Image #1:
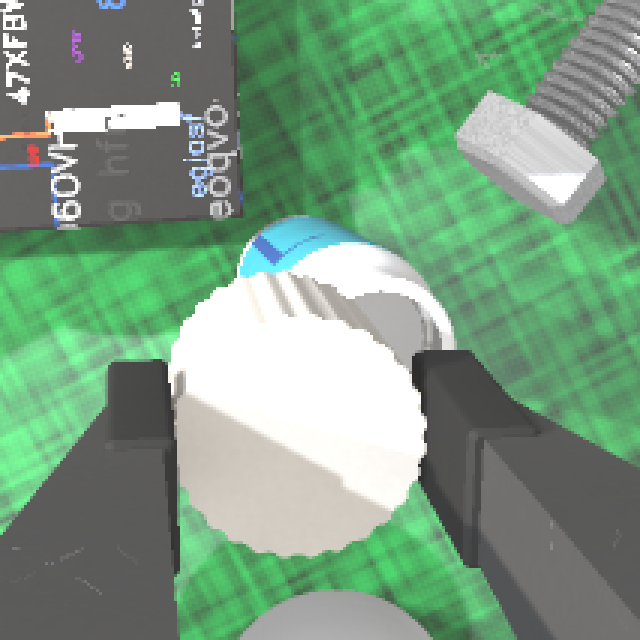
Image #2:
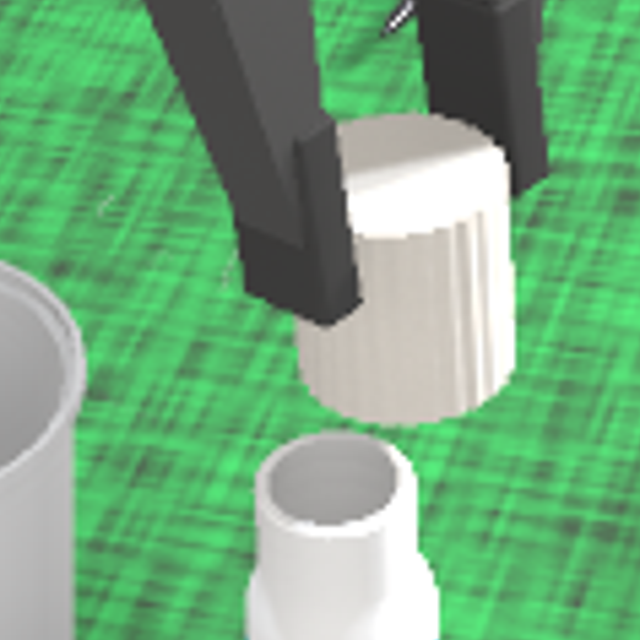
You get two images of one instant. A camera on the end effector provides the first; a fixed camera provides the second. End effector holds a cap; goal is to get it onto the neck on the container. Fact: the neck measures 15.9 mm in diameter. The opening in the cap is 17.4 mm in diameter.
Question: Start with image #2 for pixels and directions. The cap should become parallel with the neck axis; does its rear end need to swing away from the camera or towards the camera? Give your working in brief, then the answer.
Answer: If it were straight, the cap would be seen about 50° from end-on
It's seen about 54° from end-on
Its rear end leans 54 - 50 = 4° away from the camera, so its leading end points towards the camera
Final answer: towards
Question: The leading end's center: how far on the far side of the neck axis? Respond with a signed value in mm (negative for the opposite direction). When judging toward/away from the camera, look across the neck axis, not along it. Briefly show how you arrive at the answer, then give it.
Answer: Image #2: leading end at (406, 360), neck at (333, 481)
Image #1: leading end at (275, 376), neck at (379, 352)
Let g be the gap along the axis, d the offset away from image #2's camera, and s the offset to the right in image #2
s ≈ 7.8 mm
In image #2 it looks 11.5 mm out along the axis: 0.75 g + 0.66 d - 0.01 s = 11.5
In image #1 it looks 8.7 mm across the axis (down is positive): 1.0 d - 0.01 s = 8.7
Solving: g = 7.7 mm, d = 8.8 mm
Final answer: 8.8
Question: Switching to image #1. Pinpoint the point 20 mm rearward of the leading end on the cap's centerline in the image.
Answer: (295, 431)
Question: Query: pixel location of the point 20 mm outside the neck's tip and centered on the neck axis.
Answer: (419, 389)
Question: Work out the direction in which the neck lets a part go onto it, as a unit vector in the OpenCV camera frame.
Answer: [0.01, -0.19, 0.98]
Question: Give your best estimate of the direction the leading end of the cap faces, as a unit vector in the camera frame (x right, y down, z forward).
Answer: [0.03, -0.24, 0.97]
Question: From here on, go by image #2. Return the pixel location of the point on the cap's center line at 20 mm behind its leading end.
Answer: (395, 192)
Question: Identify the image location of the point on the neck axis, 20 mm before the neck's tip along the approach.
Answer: (324, 323)
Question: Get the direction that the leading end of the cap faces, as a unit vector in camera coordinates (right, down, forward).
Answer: [0.10, 0.79, 0.60]
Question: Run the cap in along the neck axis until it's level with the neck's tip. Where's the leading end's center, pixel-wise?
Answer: (409, 419)
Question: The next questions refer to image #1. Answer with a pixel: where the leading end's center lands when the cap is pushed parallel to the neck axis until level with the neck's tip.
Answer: (268, 362)
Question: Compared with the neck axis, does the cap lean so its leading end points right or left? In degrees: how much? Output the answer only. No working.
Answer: right, 1°
